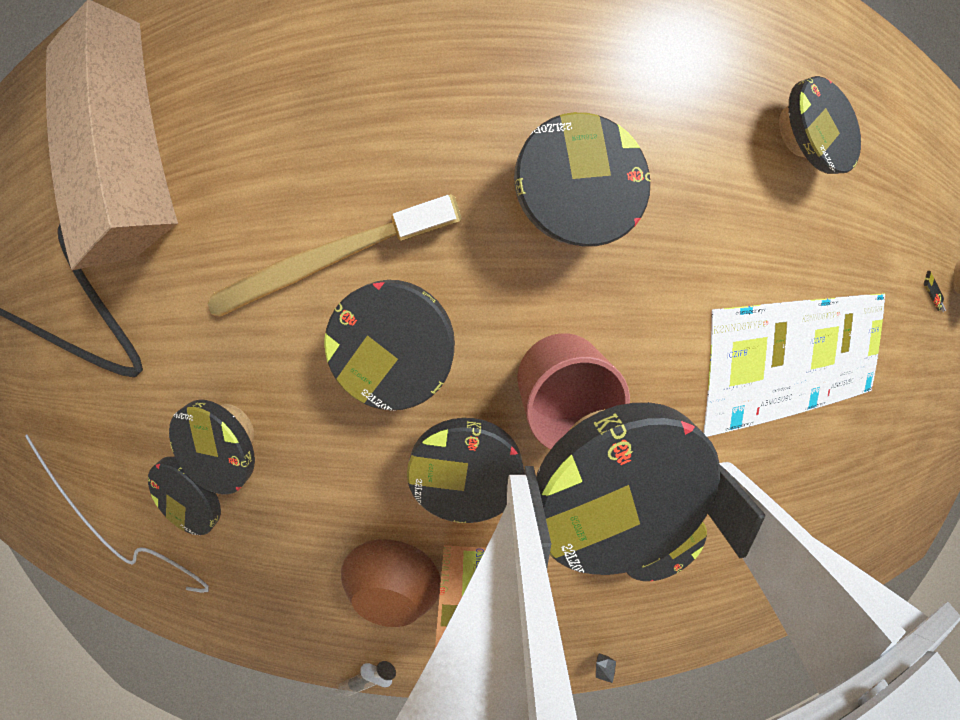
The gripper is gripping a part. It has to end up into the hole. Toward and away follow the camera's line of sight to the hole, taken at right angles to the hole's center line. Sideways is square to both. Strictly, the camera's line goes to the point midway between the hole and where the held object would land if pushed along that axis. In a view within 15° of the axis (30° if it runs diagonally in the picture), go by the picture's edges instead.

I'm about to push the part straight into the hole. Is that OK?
Yes. It's lined up and straight, so push it straight in.
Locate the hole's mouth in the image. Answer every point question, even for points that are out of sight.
[580, 408]
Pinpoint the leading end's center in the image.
[603, 450]
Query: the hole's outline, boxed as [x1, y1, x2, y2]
[532, 362, 625, 450]
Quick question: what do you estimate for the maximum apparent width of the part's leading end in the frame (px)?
91 px
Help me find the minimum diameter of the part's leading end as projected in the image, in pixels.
72 px
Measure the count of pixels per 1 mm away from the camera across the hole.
2.4
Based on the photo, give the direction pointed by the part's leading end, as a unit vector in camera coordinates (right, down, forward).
[-0.02, -0.31, 0.95]
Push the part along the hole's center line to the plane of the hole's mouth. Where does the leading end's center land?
[580, 409]
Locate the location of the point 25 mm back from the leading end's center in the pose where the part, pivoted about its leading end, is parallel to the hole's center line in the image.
[631, 502]
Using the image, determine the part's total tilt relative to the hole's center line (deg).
0 deg
